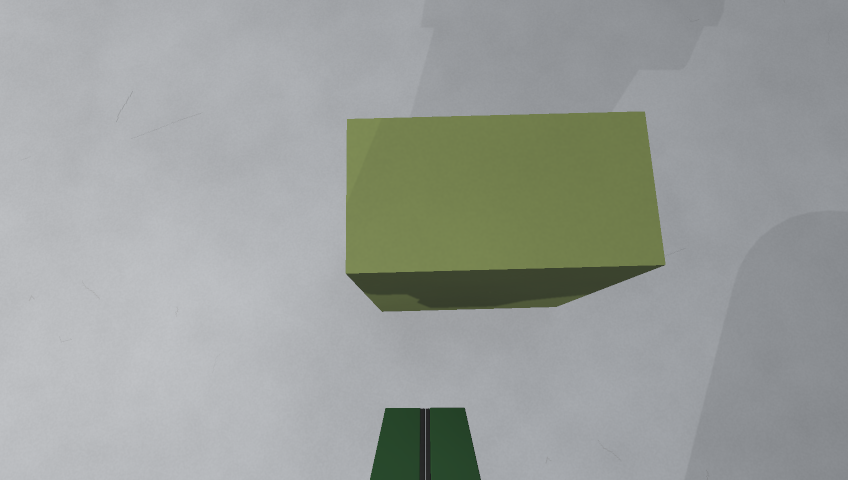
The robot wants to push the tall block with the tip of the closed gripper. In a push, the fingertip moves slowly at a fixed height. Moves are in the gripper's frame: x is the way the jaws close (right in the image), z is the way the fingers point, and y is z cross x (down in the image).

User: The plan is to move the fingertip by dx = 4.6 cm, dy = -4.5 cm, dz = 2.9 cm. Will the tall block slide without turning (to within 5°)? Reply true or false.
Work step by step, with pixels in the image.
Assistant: The push goes from [425, 437] to [582, 244].
In the image, it goes mostly up.
The center of mass is at [479, 237].
The push's line passes right of the center of mass.
Pushing up, right of the center of mass, turns it counterclockwise.
Answer: false
